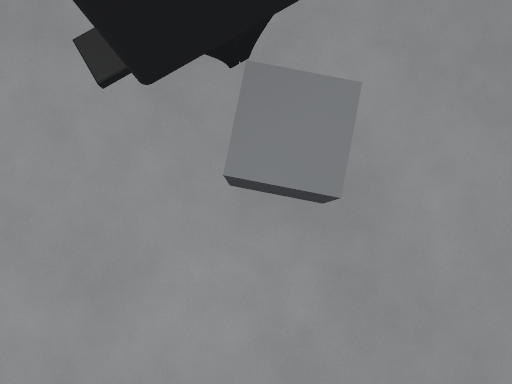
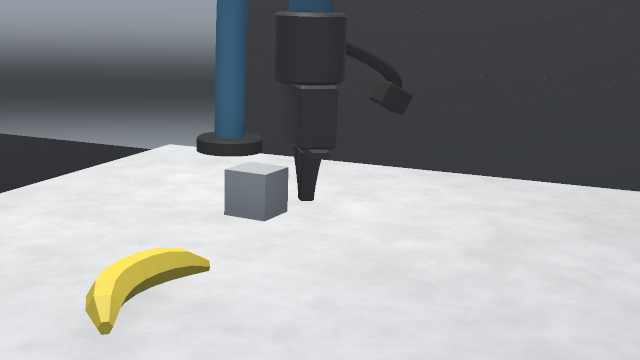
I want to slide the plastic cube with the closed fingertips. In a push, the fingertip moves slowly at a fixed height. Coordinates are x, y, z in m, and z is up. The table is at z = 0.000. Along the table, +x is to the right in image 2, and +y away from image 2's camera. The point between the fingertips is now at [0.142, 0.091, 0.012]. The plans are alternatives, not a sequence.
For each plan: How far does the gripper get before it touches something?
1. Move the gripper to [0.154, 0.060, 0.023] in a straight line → All the way
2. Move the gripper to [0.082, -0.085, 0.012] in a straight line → All the way
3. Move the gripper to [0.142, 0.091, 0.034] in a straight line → All the way
